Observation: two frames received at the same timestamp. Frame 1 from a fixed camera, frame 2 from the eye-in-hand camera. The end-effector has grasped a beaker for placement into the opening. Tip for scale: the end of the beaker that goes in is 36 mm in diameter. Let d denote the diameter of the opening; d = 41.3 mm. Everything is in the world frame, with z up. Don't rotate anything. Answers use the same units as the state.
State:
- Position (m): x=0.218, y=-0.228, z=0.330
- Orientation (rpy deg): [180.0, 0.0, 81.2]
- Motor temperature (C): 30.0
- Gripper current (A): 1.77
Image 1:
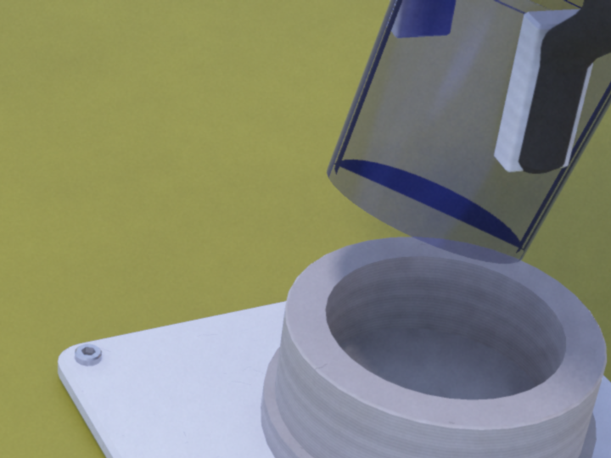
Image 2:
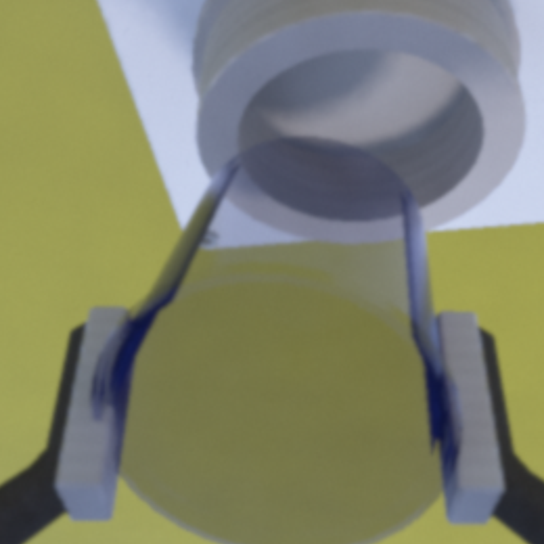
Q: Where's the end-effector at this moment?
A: x=0.218, y=-0.228, z=0.330
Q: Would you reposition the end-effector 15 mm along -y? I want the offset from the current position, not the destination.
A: x=0.000, y=-0.015, z=0.000
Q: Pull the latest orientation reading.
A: [180.0, 0.0, 81.2]
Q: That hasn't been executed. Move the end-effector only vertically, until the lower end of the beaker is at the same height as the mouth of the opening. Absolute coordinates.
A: x=0.218, y=-0.228, z=0.312
